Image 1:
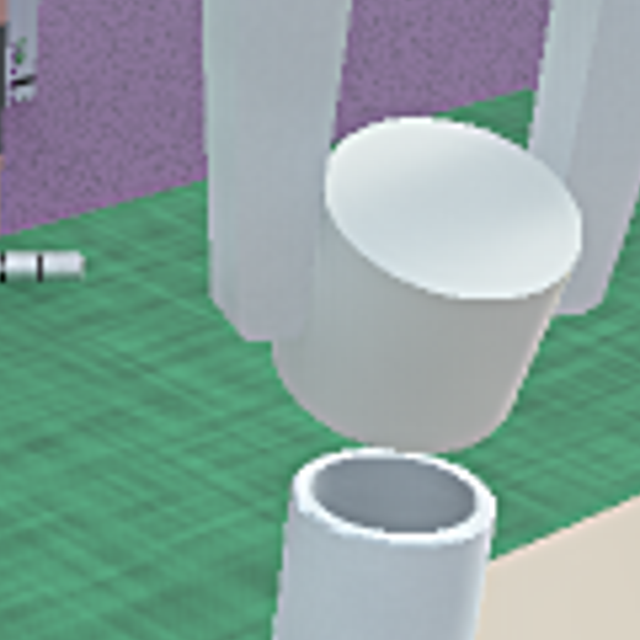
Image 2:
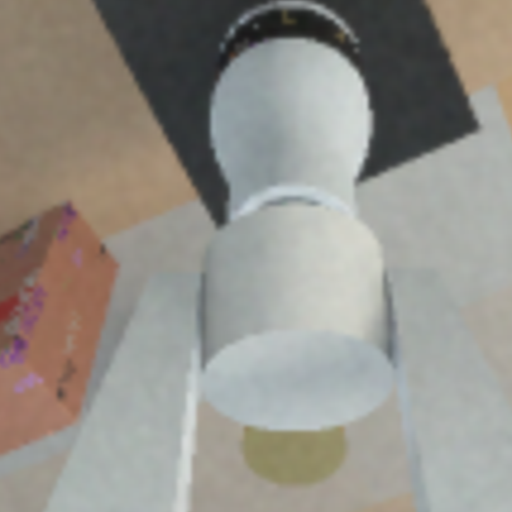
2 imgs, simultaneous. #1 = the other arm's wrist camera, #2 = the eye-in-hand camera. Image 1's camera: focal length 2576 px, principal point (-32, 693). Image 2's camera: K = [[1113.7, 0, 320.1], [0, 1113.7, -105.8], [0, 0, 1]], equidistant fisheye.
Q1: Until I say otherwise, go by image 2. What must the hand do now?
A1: Swing the held cap's back end 21° toward the viewer, pivoting on its leading end. Shift the held cap 3 mm away from the viewer. Then push it straight on.
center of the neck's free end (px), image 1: (393, 493)
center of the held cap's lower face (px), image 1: (391, 364)
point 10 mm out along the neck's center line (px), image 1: (409, 381)
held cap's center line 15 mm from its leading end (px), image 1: (446, 224)
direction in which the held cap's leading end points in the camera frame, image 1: [-0.14, 0.61, 0.78]
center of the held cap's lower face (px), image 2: (292, 260)
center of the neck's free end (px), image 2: (292, 244)
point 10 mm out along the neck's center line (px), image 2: (292, 287)
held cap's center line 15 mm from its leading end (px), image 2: (297, 369)
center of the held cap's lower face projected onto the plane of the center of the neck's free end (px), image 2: (292, 220)
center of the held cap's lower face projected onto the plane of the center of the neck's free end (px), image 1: (377, 473)
